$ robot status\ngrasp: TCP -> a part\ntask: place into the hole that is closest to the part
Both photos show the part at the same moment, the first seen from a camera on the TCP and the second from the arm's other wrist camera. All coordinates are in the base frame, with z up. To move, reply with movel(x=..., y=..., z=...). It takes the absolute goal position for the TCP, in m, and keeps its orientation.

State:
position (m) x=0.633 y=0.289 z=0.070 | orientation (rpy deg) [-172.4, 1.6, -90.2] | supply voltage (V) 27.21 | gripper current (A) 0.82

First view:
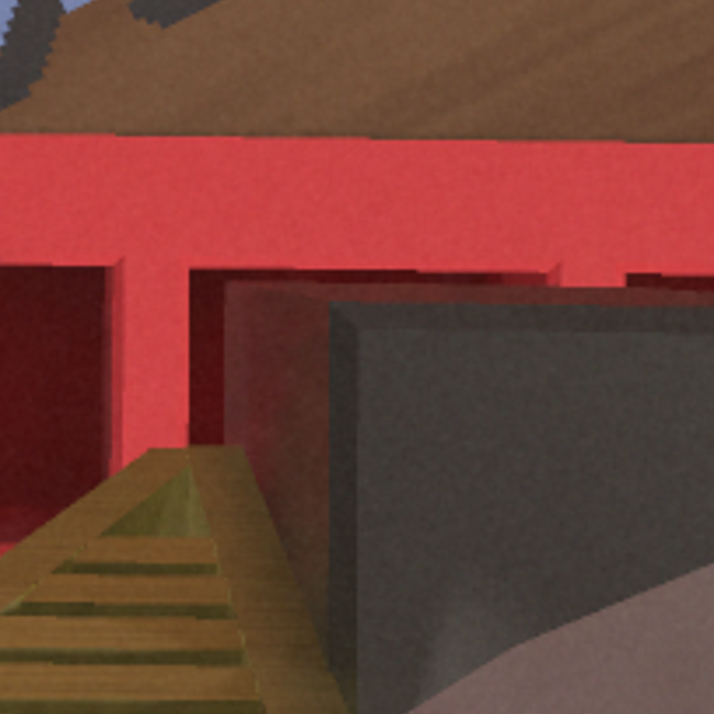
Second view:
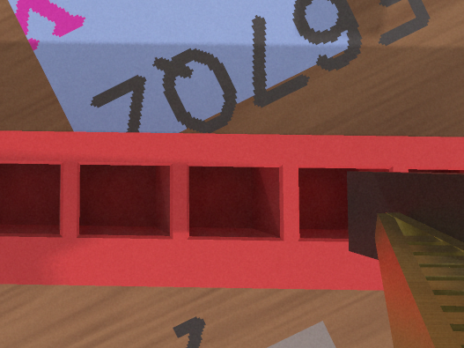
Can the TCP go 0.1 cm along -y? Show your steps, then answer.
Now at x=0.633 y=0.289 z=0.070
Move by x=0.000 y=-0.001 z=0.000
x: 0.633 + 0.000 = 0.633
y: 0.289 - 0.001 = 0.288
z: 0.070 + 0.000 = 0.070
So: movel(x=0.633, y=0.288, z=0.070)
